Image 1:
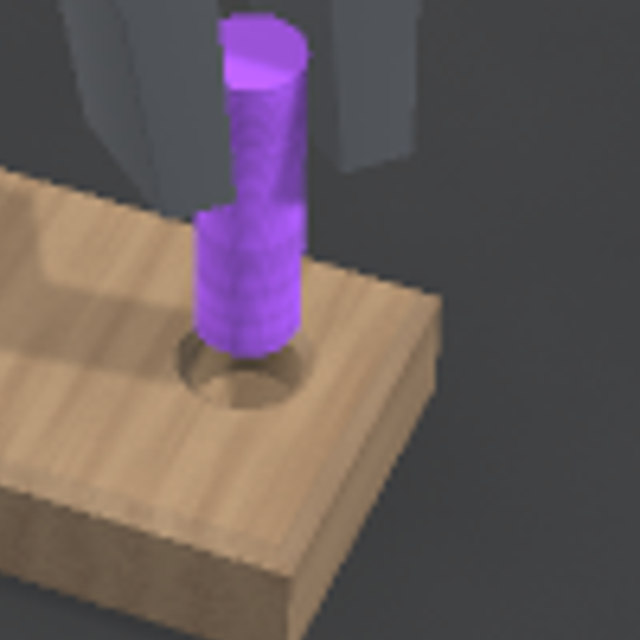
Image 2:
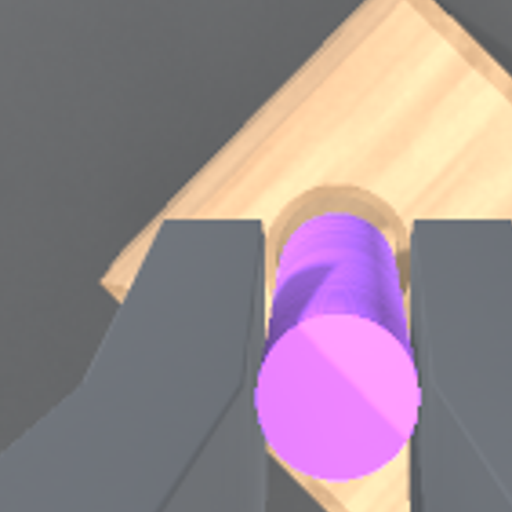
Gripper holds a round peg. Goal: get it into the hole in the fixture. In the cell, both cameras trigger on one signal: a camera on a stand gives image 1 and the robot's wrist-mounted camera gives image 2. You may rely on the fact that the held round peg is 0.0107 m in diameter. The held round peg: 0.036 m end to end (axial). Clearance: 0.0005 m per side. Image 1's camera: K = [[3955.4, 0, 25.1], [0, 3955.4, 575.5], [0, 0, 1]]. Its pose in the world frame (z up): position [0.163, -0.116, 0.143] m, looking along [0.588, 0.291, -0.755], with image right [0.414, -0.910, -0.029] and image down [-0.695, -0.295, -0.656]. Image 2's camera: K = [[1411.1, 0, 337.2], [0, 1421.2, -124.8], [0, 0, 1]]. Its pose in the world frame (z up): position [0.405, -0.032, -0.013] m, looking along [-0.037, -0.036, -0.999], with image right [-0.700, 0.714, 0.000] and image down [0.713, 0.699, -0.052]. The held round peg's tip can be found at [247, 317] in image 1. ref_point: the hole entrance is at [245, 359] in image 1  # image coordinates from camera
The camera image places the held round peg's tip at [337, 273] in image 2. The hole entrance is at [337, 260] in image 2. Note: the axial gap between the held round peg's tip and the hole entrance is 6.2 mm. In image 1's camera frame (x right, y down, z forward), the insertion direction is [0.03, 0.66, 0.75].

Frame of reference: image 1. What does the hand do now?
It's lined up and straight, so guide it straight in.
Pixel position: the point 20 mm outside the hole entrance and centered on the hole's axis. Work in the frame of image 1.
[248, 217]
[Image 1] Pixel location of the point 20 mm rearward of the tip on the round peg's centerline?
[249, 172]
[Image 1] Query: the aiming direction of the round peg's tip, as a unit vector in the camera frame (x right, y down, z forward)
[0.03, 0.66, 0.75]
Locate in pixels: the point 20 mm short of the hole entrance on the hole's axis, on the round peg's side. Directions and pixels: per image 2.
[337, 314]
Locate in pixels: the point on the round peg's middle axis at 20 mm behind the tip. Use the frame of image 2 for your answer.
[337, 333]
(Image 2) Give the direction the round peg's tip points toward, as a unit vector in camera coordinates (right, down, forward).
[0.00, 0.05, 1.00]
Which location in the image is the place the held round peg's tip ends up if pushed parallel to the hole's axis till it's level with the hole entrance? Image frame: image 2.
[337, 258]
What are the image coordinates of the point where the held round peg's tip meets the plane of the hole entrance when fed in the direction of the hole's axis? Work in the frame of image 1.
[246, 360]
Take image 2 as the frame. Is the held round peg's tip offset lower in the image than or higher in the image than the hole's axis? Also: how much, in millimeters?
0.2 mm higher
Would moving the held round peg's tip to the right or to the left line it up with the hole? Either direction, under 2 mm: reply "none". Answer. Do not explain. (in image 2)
none
